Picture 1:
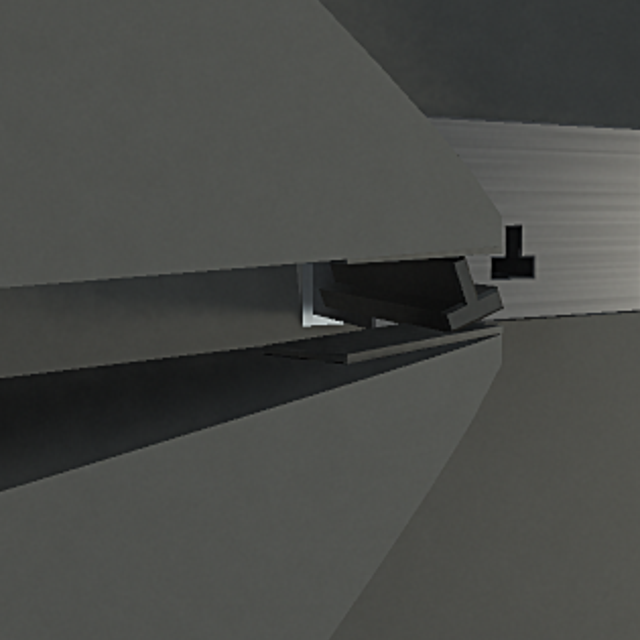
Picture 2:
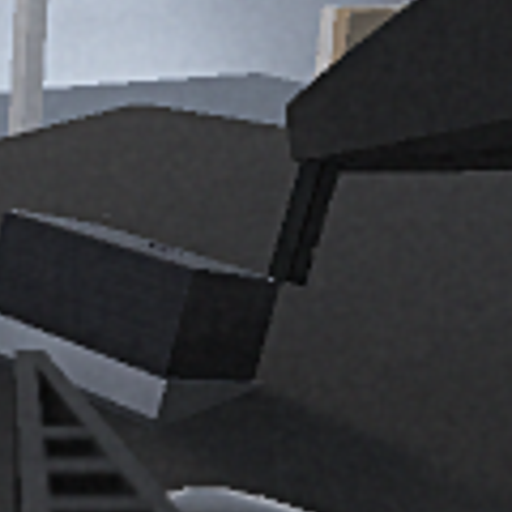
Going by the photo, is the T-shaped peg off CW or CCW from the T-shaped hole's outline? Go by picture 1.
It's off 20° CCW.
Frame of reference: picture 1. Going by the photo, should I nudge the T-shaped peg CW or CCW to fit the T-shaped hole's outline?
Nudge it 20° CW.
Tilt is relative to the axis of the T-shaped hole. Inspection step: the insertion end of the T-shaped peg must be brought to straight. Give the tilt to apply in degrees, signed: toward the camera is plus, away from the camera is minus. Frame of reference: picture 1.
2°
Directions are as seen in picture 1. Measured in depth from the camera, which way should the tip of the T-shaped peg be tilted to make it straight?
Toward the camera
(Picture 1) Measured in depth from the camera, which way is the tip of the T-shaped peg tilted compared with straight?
Away from the camera
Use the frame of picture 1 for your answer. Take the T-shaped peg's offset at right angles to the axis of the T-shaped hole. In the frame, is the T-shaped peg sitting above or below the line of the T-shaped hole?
Below
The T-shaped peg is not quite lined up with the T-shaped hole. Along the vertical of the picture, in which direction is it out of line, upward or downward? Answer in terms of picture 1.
Downward
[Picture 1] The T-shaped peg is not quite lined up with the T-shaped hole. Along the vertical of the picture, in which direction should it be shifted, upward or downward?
Upward
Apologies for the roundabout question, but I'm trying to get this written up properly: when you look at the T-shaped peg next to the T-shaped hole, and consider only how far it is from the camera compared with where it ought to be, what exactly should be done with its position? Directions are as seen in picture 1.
Move it farther from the camera
